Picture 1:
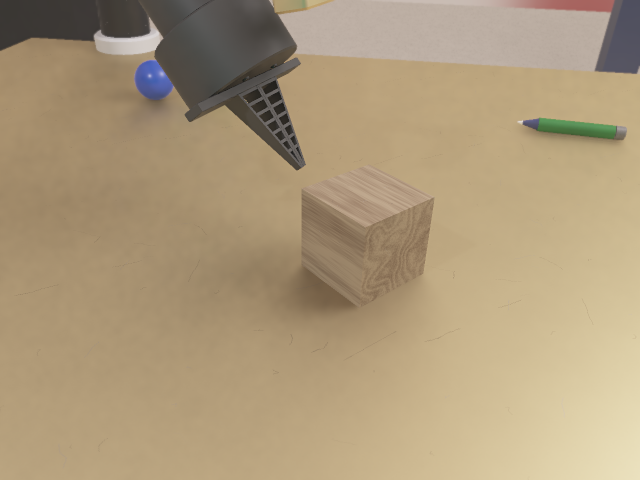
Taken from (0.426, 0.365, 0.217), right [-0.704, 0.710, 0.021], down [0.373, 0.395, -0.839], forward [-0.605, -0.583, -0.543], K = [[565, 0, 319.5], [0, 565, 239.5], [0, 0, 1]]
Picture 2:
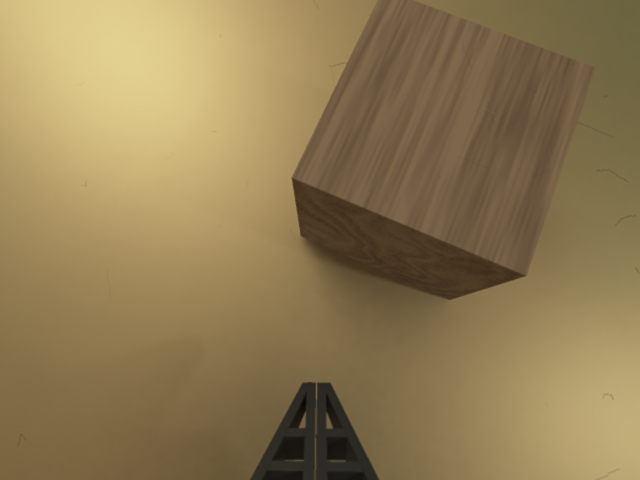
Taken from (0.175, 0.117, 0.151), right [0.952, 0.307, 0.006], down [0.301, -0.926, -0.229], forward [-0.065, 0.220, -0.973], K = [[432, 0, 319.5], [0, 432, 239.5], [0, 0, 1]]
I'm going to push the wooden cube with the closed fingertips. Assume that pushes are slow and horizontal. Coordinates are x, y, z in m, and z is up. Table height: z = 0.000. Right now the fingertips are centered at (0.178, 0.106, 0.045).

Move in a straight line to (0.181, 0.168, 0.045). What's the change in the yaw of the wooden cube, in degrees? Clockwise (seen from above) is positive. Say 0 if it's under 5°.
9

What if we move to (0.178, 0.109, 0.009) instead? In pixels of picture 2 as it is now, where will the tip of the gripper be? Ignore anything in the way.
(319, 369)

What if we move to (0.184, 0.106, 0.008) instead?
(333, 383)
